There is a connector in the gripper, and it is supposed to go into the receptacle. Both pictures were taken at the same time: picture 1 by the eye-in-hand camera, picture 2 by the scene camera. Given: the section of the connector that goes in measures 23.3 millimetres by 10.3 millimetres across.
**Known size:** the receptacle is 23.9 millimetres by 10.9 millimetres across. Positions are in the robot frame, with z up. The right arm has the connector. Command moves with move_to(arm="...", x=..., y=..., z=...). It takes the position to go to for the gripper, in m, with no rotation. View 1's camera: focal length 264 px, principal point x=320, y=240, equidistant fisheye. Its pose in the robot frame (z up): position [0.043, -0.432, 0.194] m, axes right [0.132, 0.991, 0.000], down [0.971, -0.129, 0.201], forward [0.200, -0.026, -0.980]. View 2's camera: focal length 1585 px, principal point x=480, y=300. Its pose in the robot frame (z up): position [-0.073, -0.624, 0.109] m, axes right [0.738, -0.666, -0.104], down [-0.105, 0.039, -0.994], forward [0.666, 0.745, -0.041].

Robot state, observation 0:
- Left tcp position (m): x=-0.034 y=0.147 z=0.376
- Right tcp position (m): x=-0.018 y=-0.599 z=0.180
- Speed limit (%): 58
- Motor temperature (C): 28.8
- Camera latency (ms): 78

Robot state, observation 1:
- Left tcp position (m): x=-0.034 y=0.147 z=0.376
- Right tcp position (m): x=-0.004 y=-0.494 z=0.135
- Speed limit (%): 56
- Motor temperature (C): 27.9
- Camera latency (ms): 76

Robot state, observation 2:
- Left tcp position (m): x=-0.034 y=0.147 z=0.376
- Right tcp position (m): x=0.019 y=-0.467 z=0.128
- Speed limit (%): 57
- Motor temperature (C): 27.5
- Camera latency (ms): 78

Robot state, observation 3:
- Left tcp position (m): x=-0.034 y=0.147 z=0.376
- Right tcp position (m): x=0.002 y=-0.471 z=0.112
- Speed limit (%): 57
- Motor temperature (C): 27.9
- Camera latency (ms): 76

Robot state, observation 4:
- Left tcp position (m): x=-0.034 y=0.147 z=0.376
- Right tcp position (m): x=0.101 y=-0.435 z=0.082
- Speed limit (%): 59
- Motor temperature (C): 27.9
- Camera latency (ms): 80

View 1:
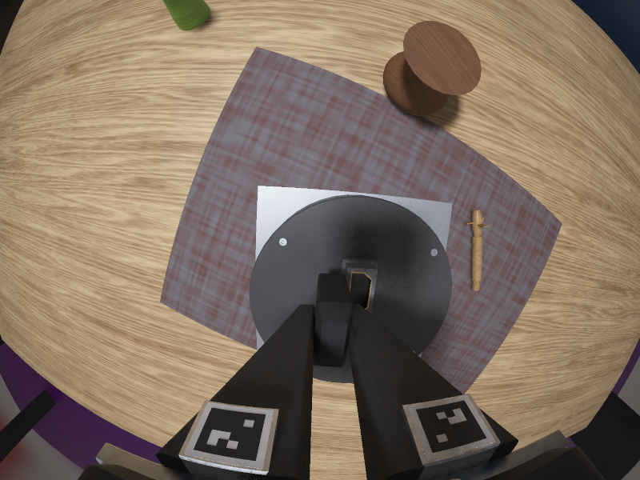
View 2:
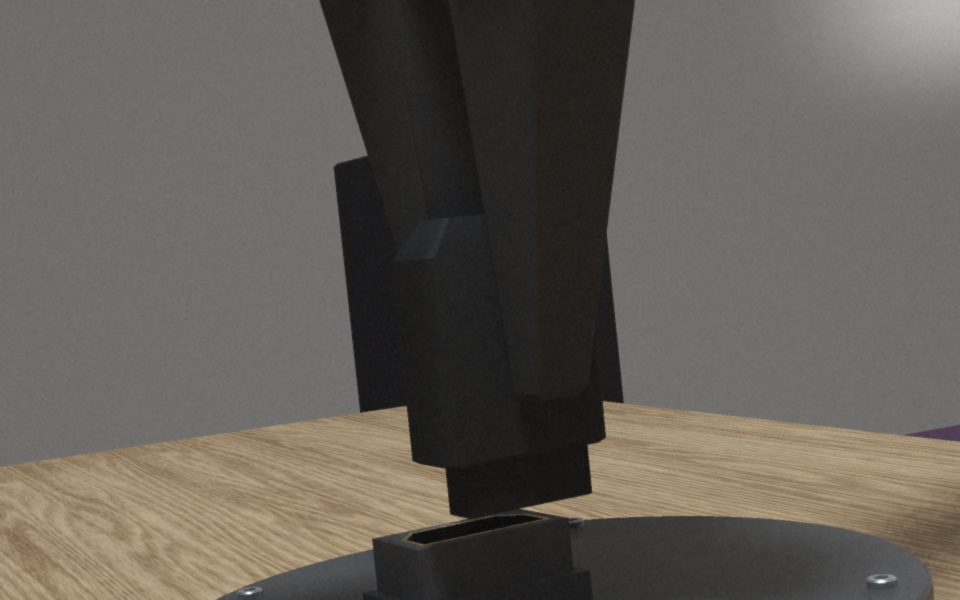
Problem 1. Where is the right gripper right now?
x=0.101 y=-0.435 z=0.082
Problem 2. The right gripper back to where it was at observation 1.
move_to(arm="right", x=-0.004, y=-0.494, z=0.135)
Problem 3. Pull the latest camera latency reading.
80 ms
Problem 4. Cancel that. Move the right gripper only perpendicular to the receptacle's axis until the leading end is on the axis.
move_to(arm="right", x=0.105, y=-0.418, z=0.082)
